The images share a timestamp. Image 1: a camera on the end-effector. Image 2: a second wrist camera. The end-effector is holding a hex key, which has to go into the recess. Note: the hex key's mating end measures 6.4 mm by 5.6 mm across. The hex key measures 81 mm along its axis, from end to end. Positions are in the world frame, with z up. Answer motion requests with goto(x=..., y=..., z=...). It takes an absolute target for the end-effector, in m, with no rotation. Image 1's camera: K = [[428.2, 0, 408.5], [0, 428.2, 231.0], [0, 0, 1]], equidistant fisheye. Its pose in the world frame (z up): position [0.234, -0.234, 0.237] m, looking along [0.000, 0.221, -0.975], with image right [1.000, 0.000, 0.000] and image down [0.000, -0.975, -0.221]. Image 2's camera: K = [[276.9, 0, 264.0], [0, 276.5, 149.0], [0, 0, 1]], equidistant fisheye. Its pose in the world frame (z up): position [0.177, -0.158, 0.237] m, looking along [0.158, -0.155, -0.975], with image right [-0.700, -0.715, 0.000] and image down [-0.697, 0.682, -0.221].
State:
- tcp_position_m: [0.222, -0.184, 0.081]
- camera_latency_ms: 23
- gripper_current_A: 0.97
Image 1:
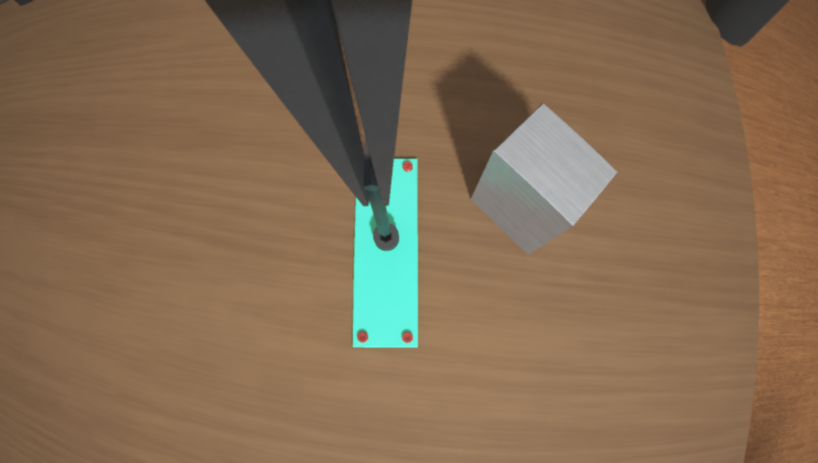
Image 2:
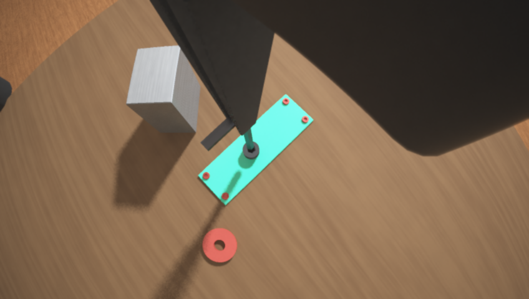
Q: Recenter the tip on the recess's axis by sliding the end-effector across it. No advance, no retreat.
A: goto(x=0.222, y=-0.184, z=0.081)
